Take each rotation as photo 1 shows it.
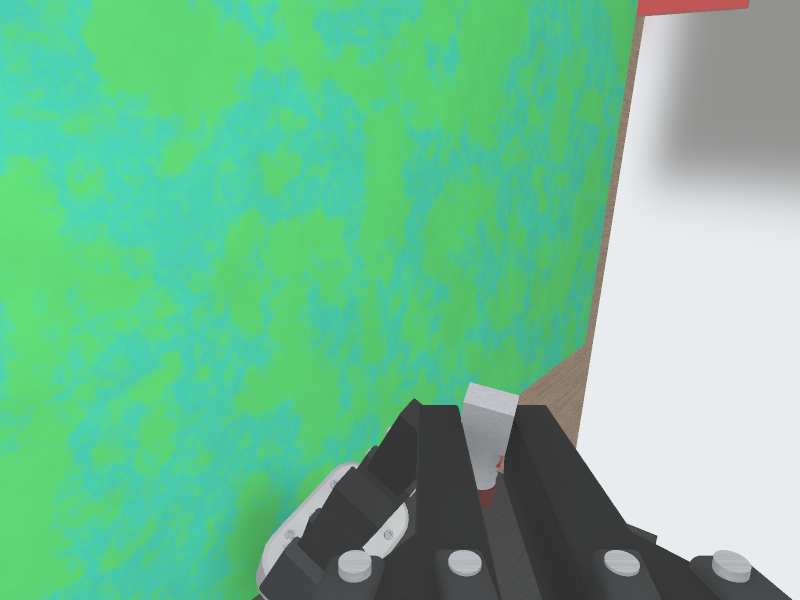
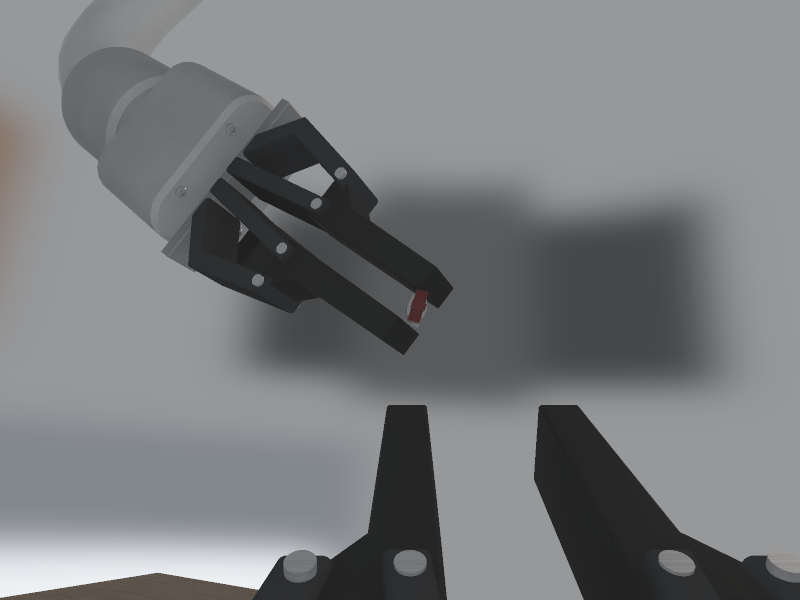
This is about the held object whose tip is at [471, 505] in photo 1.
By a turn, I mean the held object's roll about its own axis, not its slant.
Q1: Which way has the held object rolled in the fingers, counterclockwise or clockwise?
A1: clockwise
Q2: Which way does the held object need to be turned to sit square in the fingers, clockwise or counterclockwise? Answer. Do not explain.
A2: counterclockwise
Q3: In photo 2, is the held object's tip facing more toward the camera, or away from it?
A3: toward
